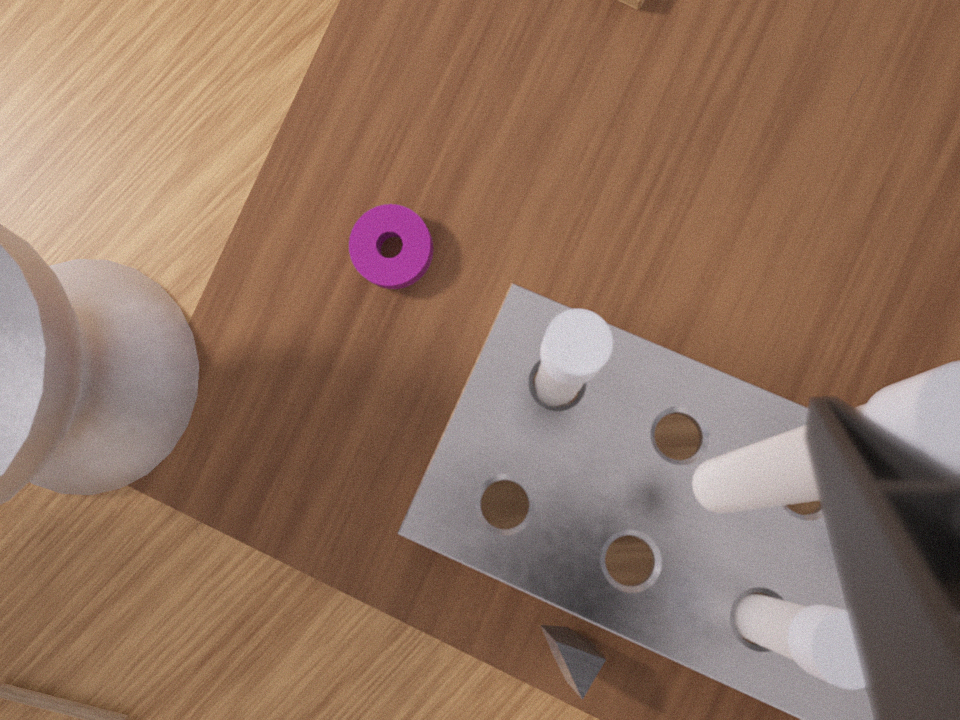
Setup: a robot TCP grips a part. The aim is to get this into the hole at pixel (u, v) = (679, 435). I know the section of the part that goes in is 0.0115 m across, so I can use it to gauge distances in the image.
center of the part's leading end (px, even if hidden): (717, 485)
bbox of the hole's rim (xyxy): [655, 411, 704, 459]
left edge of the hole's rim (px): (655, 435)
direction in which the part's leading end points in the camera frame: [-0.04, 0.24, 0.97]
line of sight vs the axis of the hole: 16°
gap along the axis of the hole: 32 mm
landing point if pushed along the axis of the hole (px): (680, 491)
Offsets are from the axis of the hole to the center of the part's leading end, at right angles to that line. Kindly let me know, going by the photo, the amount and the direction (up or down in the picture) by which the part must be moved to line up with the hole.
Up, 14 mm
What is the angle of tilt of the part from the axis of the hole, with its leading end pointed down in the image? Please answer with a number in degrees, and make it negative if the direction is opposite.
+2
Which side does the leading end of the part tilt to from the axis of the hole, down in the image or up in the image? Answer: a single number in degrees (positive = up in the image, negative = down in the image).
-2
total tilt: 3°
